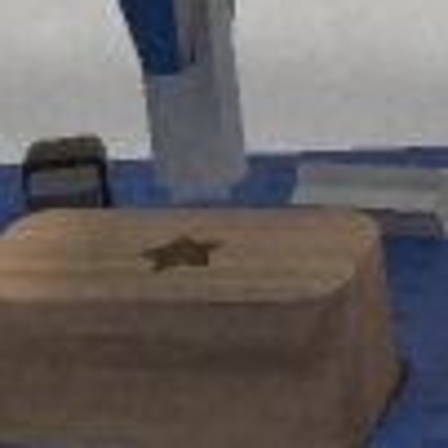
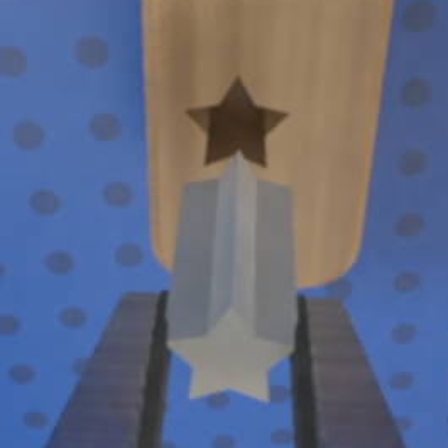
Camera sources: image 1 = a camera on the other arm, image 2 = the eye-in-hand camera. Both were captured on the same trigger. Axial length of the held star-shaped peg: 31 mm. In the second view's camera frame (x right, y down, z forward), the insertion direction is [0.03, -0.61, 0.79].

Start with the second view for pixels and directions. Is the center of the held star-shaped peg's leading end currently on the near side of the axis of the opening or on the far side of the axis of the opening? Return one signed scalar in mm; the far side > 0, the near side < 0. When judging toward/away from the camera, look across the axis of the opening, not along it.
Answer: +4.8
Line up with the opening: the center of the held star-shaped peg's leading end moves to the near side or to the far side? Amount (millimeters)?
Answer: near side, 4.8 mm
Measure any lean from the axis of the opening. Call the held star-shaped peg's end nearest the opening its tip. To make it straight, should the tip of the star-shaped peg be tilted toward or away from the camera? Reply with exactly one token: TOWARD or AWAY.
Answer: AWAY
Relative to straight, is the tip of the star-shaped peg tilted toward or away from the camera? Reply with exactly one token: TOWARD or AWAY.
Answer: TOWARD
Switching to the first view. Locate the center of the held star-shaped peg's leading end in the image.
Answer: [202, 185]
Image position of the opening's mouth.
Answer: [181, 253]
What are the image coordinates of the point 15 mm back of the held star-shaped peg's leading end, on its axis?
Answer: [190, 92]
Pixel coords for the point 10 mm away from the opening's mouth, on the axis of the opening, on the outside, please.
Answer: [172, 193]
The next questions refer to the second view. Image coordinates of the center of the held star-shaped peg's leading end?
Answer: [237, 199]
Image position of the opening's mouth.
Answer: [236, 127]
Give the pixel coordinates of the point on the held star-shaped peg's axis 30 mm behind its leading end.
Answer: [230, 354]
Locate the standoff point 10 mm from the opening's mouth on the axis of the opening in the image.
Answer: [235, 162]
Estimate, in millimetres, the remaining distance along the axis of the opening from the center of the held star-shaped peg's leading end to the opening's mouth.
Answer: 11.1 mm
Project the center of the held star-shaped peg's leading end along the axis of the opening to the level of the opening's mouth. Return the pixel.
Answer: [238, 159]
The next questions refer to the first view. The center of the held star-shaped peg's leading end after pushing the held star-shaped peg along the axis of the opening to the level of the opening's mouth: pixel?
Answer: [212, 252]
